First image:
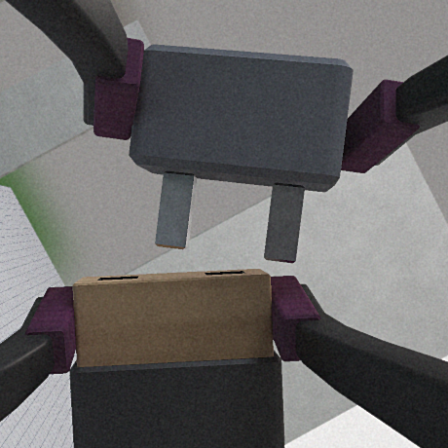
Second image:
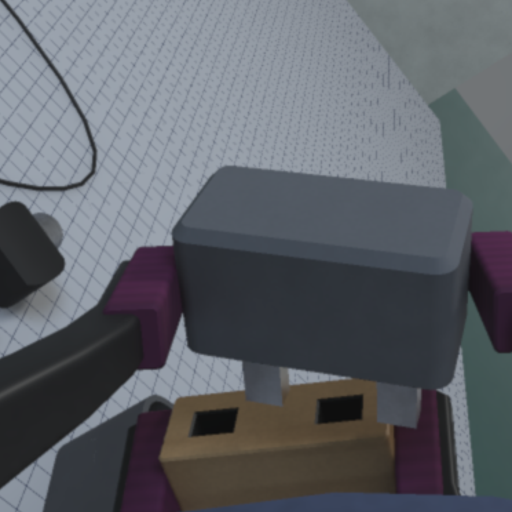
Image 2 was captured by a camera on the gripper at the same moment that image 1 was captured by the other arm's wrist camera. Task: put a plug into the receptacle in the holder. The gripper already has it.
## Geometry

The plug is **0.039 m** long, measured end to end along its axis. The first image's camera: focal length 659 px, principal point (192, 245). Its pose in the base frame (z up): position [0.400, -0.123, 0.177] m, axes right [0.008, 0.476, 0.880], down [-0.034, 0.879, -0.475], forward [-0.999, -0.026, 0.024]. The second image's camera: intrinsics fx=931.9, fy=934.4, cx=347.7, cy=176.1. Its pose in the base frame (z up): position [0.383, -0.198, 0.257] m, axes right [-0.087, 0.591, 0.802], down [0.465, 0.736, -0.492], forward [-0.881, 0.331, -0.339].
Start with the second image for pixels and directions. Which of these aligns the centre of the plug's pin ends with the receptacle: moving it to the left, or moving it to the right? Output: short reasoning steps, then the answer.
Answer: Leading end at (332, 407), receptacle at (275, 415)
Gap along the axis ≈ 4.0 mm
Pushed straight in, it lands at (337, 424)
Its miss has a component of 56.2 px to the right
Scale that way ≈ 6.02 px/mm
Offset = 56.2 / 6.02 = 9.3 mm
Answer: left
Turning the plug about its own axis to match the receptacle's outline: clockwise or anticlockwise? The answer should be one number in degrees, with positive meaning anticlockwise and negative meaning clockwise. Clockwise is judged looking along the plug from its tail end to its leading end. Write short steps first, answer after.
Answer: Across its leading end, its midline runs from (250, 394) to (418, 421)
Matched to the receptacle, that would run from (246, 405) to (419, 409)
So it's rolled about 11° clockwise
Answer: 11
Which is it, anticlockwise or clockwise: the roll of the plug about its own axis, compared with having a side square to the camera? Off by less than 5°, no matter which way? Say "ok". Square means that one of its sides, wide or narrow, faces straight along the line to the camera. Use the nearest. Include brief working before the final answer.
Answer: Across its leading end, its midline runs from (250, 394) to (418, 421)
Square to the camera, that would run from (245, 411) to (419, 403)
So it's rolled about 16° clockwise
Answer: clockwise
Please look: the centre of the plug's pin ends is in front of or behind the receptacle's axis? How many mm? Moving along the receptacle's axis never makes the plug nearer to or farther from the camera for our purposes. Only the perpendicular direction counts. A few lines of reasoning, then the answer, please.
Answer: The second image: leading end at (332, 407), receptacle at (275, 415)
The first image: leading end at (224, 254), receptacle at (171, 275)
Let g be the gap along the axis, d the offset away from the second image's camera, and s the offset to the right in the second image
s ≈ 9.3 mm
In the second image it looks -1.9 mm out along the axis: 0.73 g + 0.69 d - 0.03 s = -1.9
In the first image it looks 3.7 mm out along the axis: 1.0 g + 0.09 d + 0.03 s = 3.7
Solving: g = 4.0 mm, d = -6.6 mm
Answer: in front, 6.6 mm
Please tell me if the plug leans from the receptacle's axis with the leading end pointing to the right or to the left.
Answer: left
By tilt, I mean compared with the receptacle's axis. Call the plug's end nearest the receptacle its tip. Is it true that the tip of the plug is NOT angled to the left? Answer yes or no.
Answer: no
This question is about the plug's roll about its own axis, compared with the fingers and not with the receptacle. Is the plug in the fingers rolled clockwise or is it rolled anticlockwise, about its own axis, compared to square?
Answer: clockwise
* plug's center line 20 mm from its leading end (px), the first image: (237, 155)
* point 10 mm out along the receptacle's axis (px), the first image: (169, 227)
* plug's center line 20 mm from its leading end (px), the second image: (328, 310)
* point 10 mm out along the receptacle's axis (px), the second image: (261, 372)
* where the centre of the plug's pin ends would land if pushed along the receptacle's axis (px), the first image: (225, 274)
